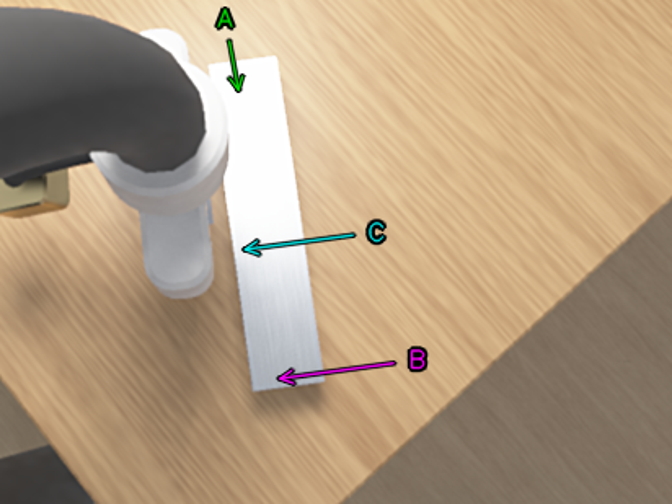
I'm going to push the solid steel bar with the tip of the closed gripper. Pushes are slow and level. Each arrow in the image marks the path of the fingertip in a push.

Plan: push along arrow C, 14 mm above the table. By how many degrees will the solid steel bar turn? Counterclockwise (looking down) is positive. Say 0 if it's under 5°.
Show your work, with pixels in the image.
The push goes from (353, 235) to (245, 249).
In the image, it goes mostly left.
The center of mass is at (264, 220).
The push's line passes below the center of mass.
Pushing left, below the center of mass, turns it clockwise.
Answer: -23
